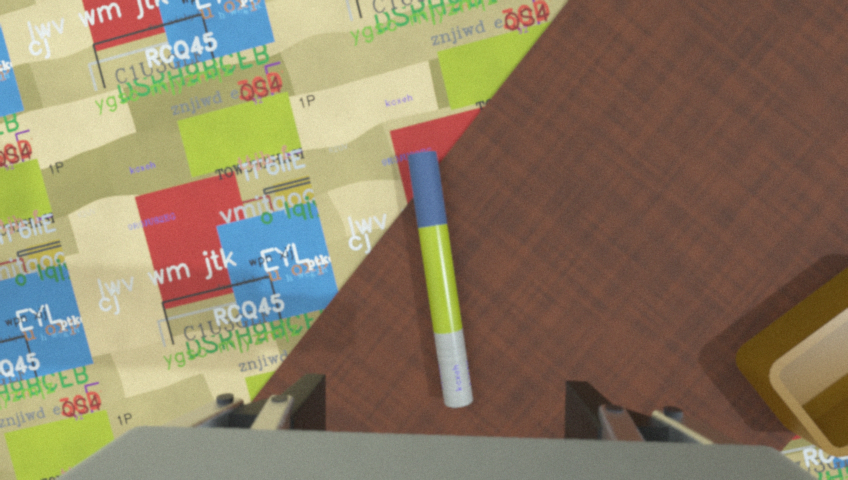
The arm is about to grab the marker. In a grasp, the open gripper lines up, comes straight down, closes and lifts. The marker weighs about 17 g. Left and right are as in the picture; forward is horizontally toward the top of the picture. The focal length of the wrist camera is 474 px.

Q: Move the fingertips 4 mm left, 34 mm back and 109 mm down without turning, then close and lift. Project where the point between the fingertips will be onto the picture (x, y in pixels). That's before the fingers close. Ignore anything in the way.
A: (438, 391)

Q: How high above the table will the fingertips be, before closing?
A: 8 mm

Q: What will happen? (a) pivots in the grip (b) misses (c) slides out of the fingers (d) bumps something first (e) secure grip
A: e

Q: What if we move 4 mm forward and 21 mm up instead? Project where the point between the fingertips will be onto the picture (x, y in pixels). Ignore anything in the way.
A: (443, 430)

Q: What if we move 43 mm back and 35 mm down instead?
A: (444, 479)

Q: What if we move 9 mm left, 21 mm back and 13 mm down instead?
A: (419, 453)

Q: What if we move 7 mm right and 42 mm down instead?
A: (461, 371)

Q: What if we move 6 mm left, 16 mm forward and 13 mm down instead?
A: (427, 354)

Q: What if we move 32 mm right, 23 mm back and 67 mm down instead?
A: (513, 404)

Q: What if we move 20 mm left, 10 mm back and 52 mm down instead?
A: (400, 384)
